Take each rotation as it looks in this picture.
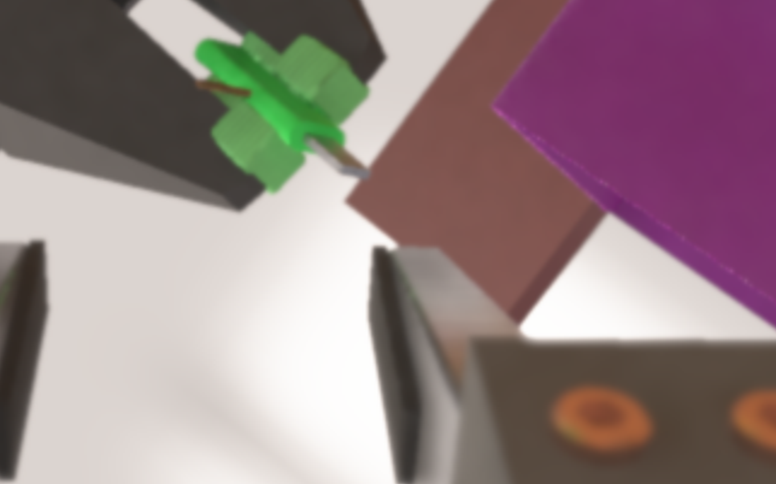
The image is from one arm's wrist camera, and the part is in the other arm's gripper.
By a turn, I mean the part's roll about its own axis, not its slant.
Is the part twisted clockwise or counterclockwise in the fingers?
Counterclockwise

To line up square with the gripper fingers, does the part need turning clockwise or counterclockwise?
Clockwise

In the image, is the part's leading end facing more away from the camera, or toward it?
Toward
